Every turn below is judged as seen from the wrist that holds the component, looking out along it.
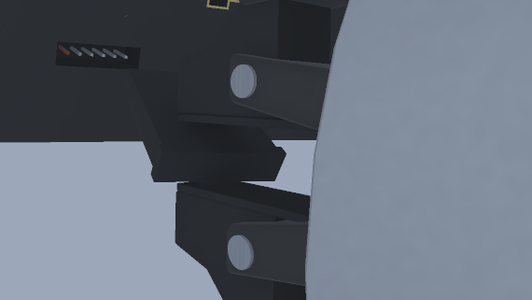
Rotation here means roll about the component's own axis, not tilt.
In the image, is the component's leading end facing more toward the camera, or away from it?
away

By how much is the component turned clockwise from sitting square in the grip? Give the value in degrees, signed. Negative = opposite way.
2
